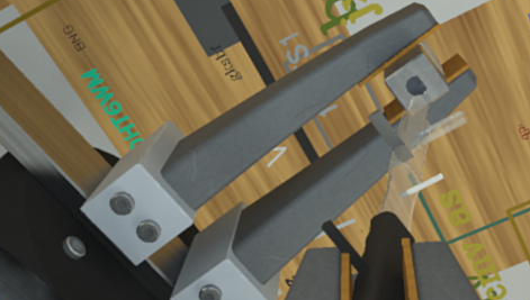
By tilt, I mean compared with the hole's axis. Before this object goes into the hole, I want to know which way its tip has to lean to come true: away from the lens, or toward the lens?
Away from the lens

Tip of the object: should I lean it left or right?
Left.

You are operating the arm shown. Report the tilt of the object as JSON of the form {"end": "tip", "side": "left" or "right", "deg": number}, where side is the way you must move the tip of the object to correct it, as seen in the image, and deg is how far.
{"end": "tip", "side": "left", "deg": 10}
